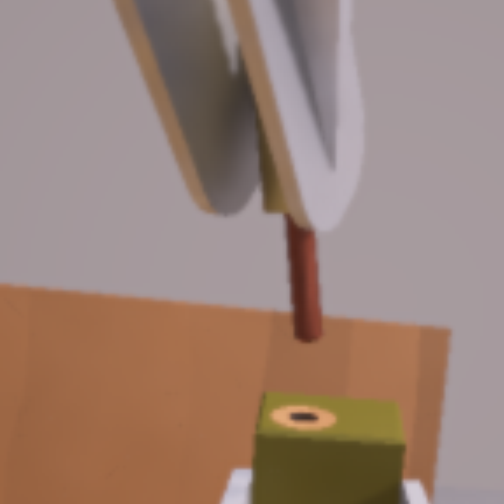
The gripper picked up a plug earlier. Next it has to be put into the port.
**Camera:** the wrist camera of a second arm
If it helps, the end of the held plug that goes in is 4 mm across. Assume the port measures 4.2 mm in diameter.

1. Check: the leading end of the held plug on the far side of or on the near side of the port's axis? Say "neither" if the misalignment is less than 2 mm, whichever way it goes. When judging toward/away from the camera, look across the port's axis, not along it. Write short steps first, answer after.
Tip at (308, 340), port at (303, 417)
Gap along the axis ≈ 11.2 mm
Pushed straight in, it lands at (302, 417)
Its miss has a component of 0.1 px to the far side
Scale that way ≈ 2.45 px/mm
Offset = 0.1 / 2.45 = 0.0 mm
So: neither

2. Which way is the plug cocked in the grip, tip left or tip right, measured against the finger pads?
Right

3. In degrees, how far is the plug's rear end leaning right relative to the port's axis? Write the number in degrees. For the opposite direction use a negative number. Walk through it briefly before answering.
Tip at (308, 340)
10 mm back along its center line: (303, 267)
If it were straight, that would be at (314, 268)
The difference has a component of 11.3 px left
At about 7.44 px/mm, that's 11.3 / 7.44 = 1.5 mm
Its rear end leans asin(1.5 / 10) = 9° that way, so its tip points right
So: -9

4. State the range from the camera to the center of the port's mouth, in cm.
15.9 cm

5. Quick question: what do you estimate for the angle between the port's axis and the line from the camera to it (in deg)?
70

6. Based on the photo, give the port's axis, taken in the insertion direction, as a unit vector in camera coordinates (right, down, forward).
[-0.09, 0.97, 0.25]

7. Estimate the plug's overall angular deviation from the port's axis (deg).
10
